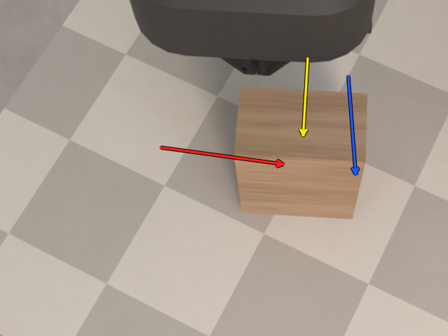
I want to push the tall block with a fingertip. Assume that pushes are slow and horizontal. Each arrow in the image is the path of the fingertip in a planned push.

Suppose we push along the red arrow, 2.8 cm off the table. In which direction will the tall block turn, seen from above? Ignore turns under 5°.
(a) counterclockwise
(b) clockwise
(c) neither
c
